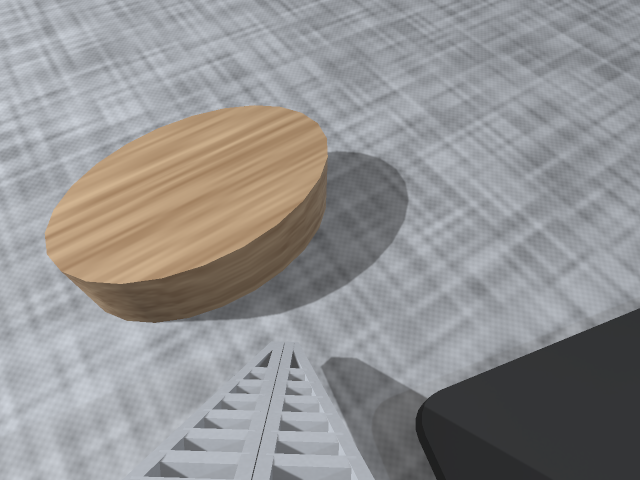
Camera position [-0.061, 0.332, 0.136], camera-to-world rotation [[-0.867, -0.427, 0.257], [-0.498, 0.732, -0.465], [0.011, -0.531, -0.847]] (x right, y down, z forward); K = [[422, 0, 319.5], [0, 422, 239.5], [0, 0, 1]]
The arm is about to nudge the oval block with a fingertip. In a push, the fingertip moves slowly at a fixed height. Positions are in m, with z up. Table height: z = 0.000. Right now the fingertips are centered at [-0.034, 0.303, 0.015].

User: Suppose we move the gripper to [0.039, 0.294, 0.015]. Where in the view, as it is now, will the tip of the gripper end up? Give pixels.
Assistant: [120, 223]

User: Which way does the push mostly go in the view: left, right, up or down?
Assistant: left

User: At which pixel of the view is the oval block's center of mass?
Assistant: [207, 208]

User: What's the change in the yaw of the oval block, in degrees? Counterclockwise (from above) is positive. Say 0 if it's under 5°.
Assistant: -41

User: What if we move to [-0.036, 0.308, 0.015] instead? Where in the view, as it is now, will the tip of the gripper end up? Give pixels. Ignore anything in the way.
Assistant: [282, 368]

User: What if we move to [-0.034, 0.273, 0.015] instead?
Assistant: [334, 269]
